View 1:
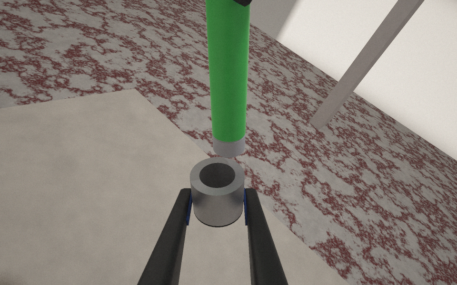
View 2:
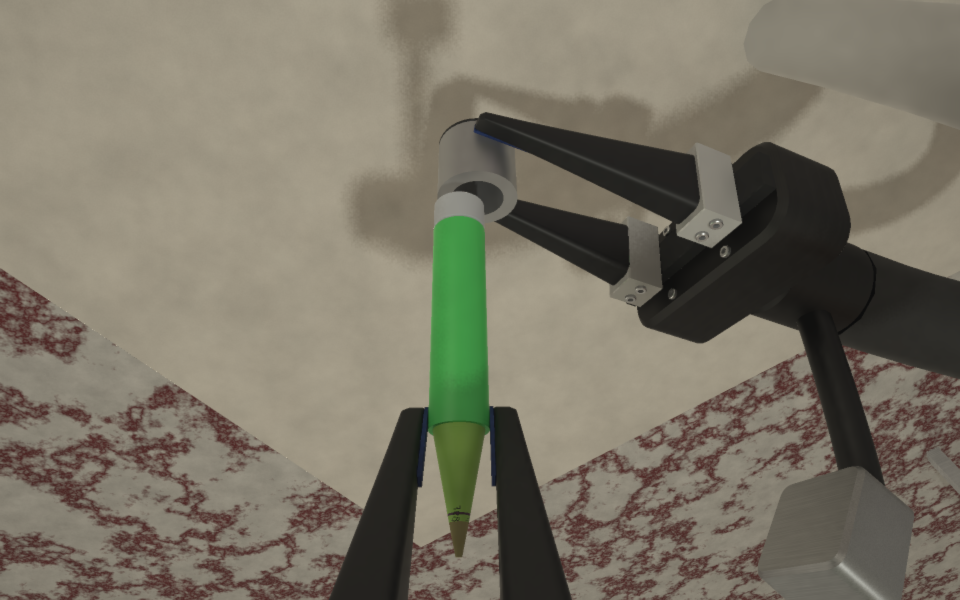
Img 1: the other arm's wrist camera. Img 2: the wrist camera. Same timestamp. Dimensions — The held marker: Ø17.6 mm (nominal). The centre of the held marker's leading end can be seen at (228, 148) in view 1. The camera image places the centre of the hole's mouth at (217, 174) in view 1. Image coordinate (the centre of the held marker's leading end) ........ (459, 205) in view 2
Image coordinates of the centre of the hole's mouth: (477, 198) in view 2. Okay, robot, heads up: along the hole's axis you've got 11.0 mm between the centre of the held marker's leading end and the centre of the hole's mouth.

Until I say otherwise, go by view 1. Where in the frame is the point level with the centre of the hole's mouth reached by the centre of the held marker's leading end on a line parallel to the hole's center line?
(228, 163)
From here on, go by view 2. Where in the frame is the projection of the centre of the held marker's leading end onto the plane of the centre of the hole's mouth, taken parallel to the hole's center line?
(459, 182)
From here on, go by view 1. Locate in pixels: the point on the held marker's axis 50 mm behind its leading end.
(228, 61)
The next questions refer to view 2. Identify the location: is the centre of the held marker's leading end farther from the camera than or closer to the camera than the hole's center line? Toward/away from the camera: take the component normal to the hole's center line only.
closer
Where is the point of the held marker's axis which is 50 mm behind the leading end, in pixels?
(459, 331)
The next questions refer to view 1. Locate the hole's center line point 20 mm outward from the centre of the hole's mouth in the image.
(216, 146)
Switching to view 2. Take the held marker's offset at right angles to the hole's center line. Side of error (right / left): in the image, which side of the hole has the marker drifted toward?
Left
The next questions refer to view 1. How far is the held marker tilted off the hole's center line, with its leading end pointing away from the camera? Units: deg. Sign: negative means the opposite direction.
0
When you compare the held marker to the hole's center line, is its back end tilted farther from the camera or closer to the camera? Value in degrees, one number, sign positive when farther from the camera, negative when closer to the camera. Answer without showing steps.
0
